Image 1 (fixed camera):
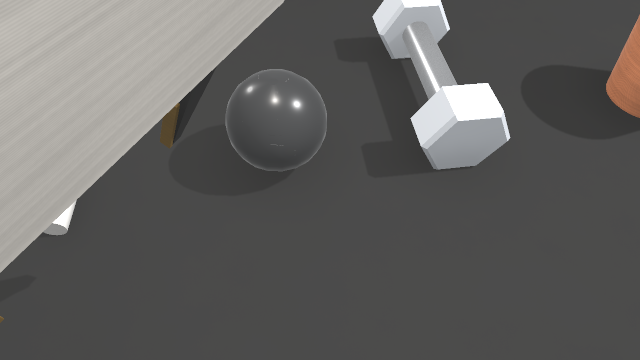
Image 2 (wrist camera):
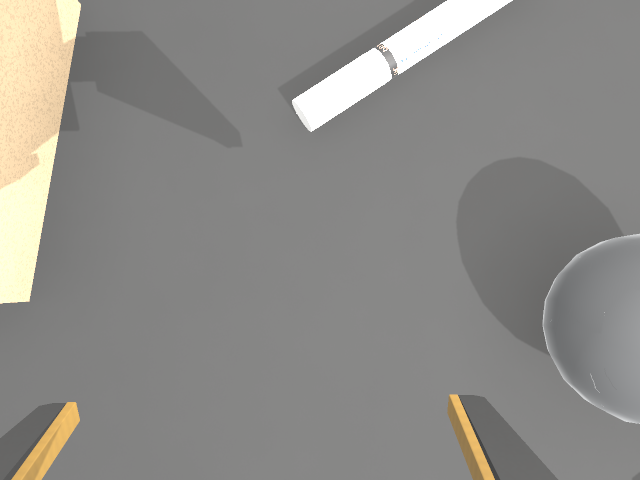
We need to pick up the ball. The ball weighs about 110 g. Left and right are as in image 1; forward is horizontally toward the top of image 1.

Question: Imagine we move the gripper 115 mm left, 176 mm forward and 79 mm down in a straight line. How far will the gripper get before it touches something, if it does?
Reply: All the way
